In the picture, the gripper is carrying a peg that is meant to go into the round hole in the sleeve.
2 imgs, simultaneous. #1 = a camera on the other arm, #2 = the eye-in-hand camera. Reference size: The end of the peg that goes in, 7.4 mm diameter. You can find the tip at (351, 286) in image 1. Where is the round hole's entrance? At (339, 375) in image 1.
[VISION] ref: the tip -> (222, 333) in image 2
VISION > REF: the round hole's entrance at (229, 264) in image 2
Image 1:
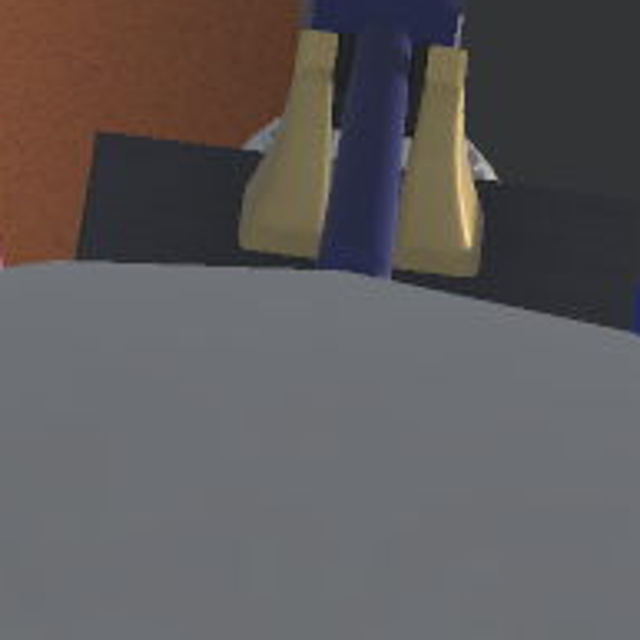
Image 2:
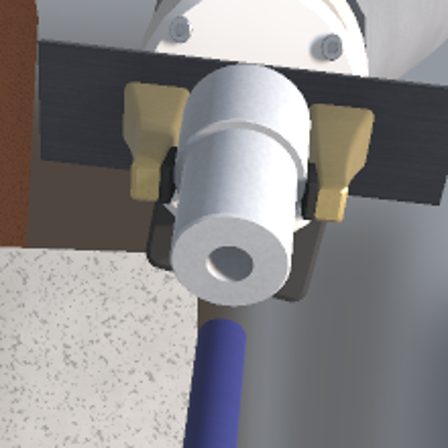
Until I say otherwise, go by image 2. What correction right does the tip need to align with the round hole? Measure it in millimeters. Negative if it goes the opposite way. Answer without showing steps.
-0.1
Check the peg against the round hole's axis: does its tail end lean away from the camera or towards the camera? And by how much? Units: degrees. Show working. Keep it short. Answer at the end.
If it were straight, the peg would be seen about 50° from end-on
It's seen about 42° from end-on
Its tail end leans 50 - 42 = 8° towards the camera, so its tip points away from the camera
Answer: 8 degrees towards
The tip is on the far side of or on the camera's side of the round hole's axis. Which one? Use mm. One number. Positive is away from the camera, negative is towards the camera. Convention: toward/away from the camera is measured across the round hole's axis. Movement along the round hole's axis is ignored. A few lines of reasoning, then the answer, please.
Tip at (222, 333), round hole at (229, 264)
Gap along the axis ≈ 17.1 mm
Pushed straight in, it lands at (232, 247)
Its miss has a component of 17.6 px towards the camera
Scale that way ≈ 4.77 px/mm
Offset = 17.6 / 4.77 = 3.7 mm
Answer: -3.7
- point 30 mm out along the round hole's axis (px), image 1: (364, 178)
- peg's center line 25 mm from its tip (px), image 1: (366, 173)
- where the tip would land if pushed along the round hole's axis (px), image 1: (335, 408)
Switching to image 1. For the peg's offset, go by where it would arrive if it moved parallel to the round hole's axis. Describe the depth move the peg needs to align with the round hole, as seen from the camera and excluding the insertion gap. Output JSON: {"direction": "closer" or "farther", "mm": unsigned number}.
{"direction": "closer", "mm": 3.7}
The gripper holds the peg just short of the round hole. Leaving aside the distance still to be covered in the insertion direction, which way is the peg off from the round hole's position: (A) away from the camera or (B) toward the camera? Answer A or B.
A
